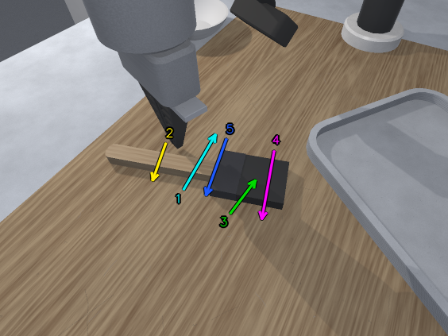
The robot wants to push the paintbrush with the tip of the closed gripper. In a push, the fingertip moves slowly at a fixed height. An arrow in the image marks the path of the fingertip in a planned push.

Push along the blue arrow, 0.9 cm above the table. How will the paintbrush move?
It slides, and turns clockwise by about 30° (seen from above).
